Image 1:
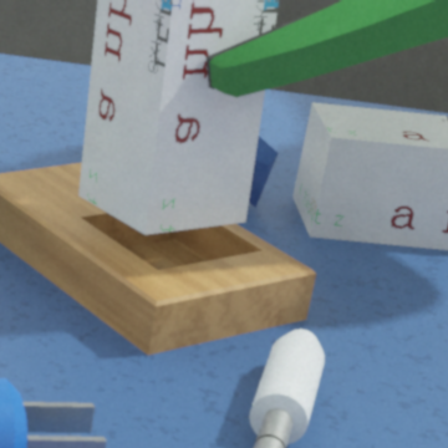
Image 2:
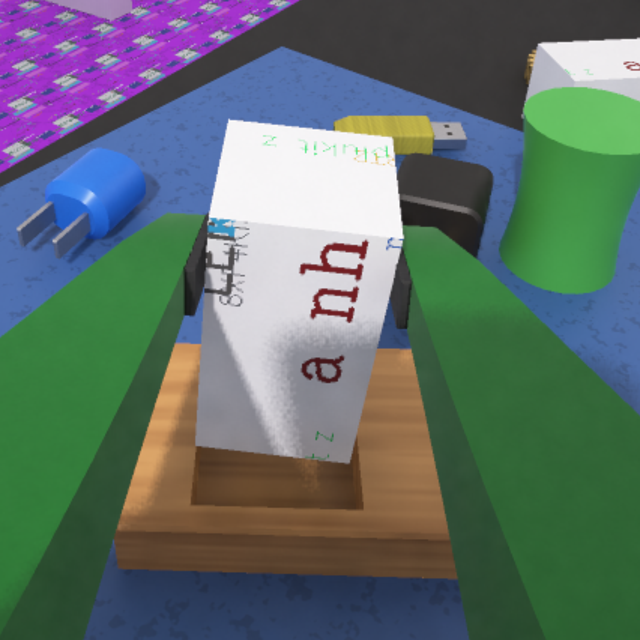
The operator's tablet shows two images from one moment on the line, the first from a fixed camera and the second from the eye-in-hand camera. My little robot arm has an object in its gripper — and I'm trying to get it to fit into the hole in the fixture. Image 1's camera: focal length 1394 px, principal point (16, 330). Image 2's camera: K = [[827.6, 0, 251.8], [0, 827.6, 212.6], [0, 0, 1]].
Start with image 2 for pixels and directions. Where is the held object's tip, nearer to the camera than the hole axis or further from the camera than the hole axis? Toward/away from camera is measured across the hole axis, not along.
Further
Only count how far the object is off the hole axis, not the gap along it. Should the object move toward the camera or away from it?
toward
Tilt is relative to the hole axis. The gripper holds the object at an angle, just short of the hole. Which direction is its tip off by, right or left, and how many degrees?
Left, 4 degrees
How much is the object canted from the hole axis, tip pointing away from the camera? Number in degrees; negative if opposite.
1
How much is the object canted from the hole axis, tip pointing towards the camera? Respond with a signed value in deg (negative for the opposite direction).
-1
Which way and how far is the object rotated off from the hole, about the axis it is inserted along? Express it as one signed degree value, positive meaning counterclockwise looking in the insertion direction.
-3°
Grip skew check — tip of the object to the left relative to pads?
Yes
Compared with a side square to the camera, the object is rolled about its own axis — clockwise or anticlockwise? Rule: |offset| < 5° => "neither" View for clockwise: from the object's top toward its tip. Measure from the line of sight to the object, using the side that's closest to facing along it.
neither
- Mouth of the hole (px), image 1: (170, 233)
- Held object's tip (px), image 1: (160, 208)
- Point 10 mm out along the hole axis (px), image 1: (176, 198)
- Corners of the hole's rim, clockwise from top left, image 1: (80, 217), (181, 201), (262, 250), (157, 270)
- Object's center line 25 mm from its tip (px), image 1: (172, 113)
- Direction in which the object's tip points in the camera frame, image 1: [-0.08, 0.91, 0.40]
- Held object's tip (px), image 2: (276, 395)
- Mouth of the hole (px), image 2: (277, 438)
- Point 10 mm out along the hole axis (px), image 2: (278, 406)
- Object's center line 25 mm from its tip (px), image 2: (288, 309)
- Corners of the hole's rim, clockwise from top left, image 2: (203, 376), (351, 380), (363, 510), (190, 505)
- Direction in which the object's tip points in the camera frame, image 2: [-0.08, 0.80, 0.60]
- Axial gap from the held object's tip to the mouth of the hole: 7.9 mm
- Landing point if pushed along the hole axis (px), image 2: (275, 419)
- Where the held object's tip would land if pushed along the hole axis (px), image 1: (156, 236)
